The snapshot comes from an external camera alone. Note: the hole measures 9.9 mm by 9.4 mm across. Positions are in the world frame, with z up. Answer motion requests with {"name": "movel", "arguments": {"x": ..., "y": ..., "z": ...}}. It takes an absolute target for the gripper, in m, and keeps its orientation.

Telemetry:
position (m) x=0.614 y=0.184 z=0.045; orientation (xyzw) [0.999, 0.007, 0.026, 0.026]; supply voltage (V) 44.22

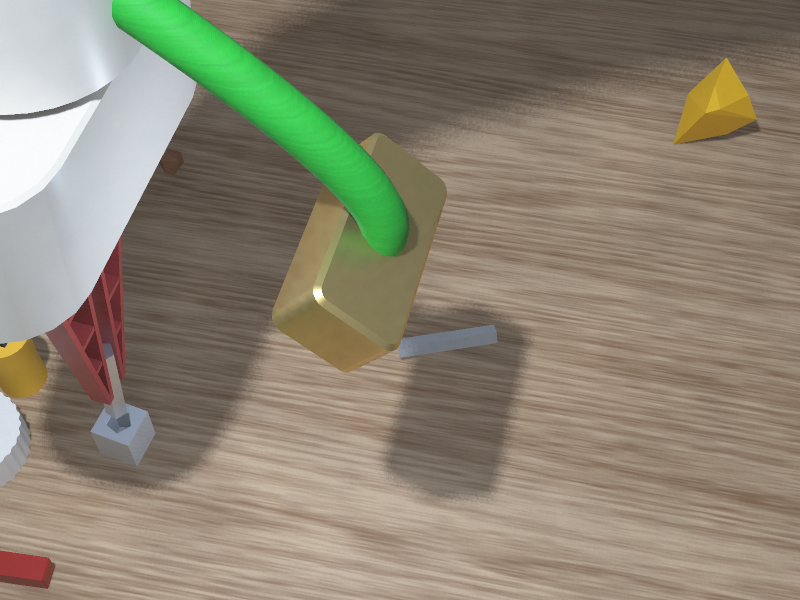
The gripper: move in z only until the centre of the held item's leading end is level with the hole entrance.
{"name": "movel", "arguments": {"x": 0.614, "y": 0.184, "z": 0.038}}
